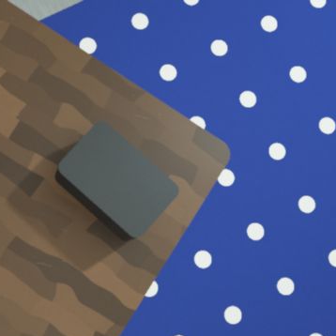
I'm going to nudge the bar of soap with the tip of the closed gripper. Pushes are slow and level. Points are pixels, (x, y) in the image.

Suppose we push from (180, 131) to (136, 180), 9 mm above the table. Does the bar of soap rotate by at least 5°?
Yes.
